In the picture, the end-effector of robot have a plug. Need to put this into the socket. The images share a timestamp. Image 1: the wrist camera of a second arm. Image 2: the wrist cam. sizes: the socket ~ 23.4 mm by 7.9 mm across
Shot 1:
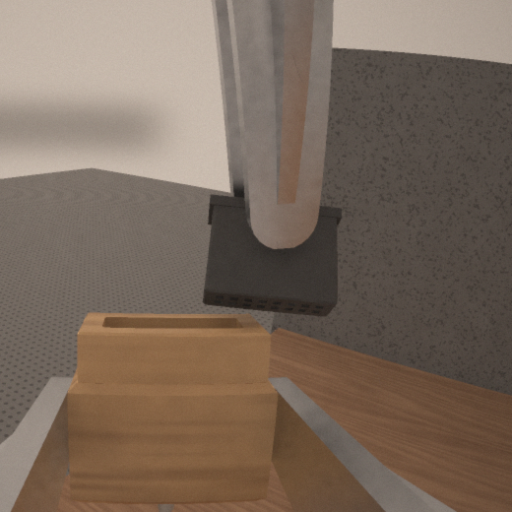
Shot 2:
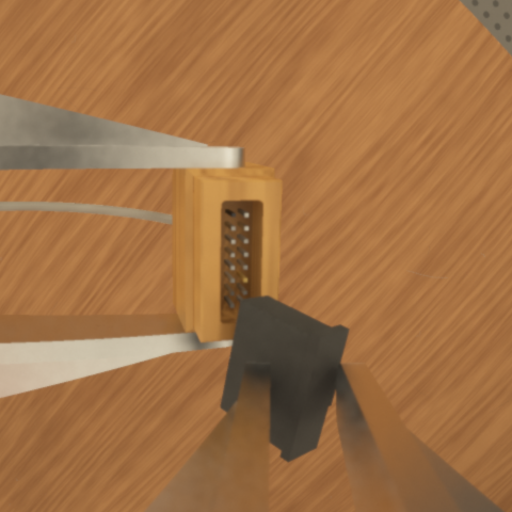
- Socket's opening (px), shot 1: (172, 322)
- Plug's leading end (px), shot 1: (268, 305)
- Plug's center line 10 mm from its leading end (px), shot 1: (272, 252)
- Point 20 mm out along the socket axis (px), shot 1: (174, 205)
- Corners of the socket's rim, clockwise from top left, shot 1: (105, 316), (235, 317), (244, 328), (101, 327)
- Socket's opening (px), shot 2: (241, 263)
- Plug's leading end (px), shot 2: (243, 352)
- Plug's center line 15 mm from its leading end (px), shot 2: (303, 388)
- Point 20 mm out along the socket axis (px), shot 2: (273, 294)
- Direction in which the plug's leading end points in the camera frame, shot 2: [-0.72, -0.25, 0.64]
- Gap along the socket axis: 3.1 mm
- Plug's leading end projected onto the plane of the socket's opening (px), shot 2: (239, 346)
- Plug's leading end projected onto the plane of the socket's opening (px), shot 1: (267, 322)
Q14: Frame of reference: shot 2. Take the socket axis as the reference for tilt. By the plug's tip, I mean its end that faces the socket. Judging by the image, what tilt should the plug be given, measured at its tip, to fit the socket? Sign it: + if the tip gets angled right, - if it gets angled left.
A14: 29°
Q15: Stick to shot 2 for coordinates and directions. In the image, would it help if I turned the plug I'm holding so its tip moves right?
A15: Yes
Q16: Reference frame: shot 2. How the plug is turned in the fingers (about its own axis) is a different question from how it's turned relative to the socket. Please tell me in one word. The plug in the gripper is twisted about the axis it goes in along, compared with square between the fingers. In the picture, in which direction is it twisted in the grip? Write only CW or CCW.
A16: CW
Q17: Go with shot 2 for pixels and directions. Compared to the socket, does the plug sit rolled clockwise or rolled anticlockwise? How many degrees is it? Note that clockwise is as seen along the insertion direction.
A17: Clockwise, 7°
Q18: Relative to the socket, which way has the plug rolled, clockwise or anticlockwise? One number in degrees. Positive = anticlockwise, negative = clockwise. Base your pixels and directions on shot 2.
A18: -7
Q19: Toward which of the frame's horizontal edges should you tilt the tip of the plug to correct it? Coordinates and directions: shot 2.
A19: Toward the bottom edge
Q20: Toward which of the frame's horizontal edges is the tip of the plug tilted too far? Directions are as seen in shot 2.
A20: Toward the top edge
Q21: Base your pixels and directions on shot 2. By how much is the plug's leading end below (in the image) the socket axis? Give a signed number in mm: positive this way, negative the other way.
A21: 16.6
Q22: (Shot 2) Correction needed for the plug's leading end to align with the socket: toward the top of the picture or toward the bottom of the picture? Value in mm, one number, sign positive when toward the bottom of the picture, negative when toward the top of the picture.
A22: -16.6
